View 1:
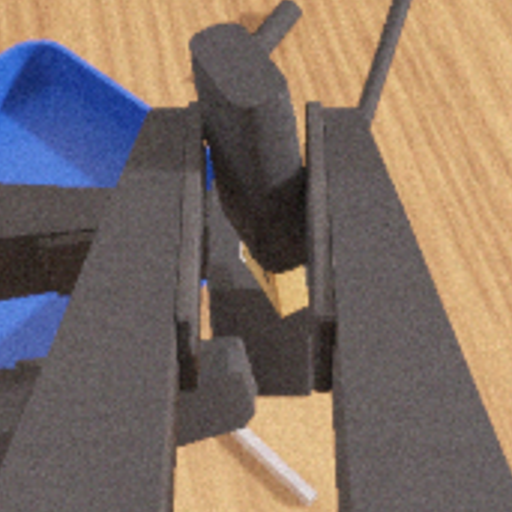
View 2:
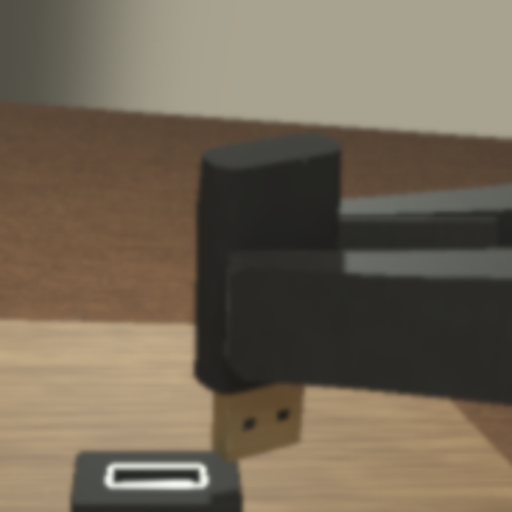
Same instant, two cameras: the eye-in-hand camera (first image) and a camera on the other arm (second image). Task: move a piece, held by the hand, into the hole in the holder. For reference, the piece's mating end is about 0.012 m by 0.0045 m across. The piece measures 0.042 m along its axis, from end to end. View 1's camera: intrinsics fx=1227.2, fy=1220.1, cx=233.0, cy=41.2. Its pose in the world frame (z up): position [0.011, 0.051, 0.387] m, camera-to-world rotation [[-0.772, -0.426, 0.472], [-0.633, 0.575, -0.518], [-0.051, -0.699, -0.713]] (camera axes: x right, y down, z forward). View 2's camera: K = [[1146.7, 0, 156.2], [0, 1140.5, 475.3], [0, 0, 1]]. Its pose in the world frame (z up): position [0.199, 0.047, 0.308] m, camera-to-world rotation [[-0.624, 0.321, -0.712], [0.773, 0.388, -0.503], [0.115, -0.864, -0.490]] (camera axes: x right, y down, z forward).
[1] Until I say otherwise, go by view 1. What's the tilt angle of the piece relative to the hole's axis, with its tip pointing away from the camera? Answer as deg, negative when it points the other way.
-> -0.3
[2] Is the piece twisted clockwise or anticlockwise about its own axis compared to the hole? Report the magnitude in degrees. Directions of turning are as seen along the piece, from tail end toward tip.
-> anticlockwise, 25.6°
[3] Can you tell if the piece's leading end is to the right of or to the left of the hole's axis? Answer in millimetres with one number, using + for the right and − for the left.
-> 2.3
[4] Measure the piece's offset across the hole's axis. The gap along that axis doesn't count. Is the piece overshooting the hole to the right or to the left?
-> right
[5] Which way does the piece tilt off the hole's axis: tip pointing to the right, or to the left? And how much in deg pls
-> right, 5.8°
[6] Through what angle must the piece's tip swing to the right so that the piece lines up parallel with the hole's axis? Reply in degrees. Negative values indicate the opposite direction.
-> -5.8
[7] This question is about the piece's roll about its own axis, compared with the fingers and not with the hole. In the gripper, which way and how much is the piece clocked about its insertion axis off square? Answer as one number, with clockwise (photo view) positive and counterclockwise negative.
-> -25.6°
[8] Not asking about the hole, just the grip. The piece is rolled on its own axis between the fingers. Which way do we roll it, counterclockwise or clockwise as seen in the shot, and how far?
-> Clockwise, 25.6°
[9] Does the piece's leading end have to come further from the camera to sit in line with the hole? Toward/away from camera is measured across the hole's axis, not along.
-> yes
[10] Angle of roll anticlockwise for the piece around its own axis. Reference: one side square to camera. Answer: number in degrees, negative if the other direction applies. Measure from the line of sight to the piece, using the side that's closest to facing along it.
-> 18.4
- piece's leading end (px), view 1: (276, 283)
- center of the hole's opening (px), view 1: (259, 228)
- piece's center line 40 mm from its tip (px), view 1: (239, 76)
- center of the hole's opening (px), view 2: (156, 476)
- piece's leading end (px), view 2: (255, 446)
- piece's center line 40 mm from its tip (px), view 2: (271, 168)
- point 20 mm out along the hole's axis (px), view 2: (156, 342)
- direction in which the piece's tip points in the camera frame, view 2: [0.00, 0.82, 0.57]
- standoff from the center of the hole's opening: 3.4 mm
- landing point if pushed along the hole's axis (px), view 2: (254, 467)
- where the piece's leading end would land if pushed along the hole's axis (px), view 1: (277, 298)
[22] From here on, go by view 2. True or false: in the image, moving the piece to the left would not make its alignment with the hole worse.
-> True
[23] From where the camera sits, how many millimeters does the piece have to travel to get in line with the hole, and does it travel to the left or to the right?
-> 13.7 mm, to the left
